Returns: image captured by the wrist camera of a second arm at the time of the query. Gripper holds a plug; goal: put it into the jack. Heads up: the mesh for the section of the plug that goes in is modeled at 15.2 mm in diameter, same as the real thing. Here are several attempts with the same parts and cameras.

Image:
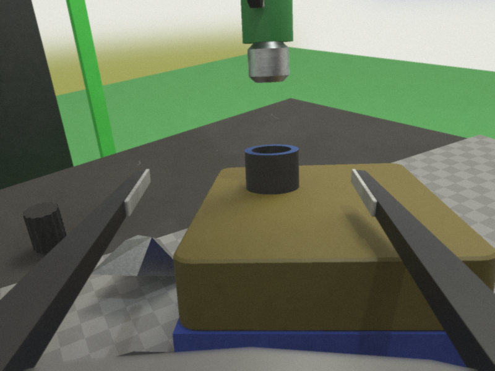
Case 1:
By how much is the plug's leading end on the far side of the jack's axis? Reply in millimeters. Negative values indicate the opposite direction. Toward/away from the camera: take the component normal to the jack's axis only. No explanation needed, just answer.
0.0
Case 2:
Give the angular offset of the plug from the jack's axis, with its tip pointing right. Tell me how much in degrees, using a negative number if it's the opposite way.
0.0

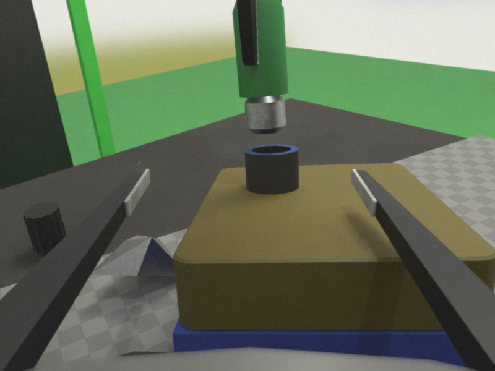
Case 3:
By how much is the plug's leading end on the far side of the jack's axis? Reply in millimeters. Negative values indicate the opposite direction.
-0.3
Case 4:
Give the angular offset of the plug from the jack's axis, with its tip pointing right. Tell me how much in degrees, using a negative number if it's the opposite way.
2.0

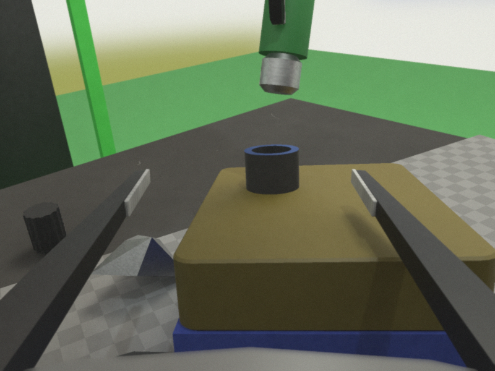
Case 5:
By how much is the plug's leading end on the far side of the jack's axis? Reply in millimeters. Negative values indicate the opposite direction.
3.2
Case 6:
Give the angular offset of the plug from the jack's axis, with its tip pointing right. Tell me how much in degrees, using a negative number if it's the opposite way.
-8.9

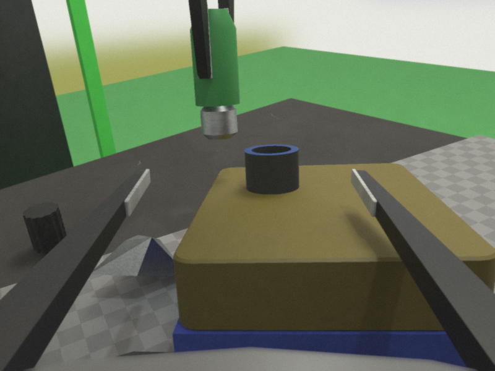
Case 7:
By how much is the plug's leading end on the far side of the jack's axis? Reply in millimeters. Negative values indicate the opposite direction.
18.2
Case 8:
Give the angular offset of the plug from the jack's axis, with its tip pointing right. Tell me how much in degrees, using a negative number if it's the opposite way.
0.0

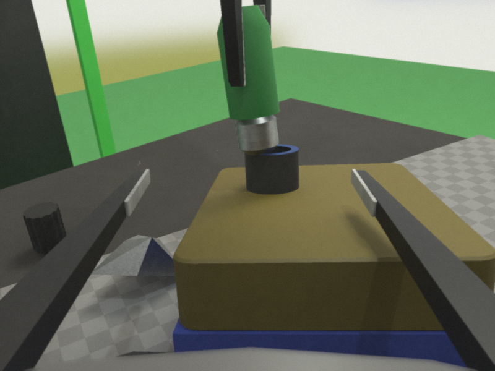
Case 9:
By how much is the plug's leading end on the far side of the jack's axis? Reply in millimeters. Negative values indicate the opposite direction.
-5.4
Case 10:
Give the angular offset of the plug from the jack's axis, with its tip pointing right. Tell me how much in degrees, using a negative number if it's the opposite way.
5.2

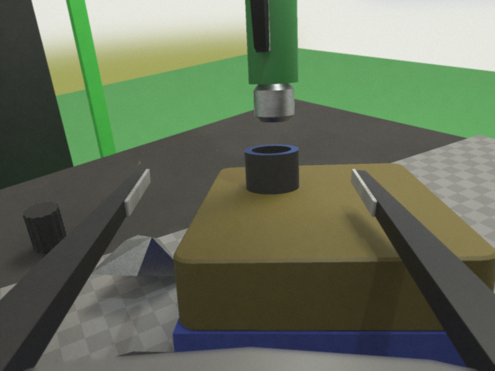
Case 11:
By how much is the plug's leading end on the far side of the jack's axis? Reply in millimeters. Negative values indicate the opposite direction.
-0.5
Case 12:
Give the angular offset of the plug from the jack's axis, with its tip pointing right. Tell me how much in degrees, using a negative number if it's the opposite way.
0.0
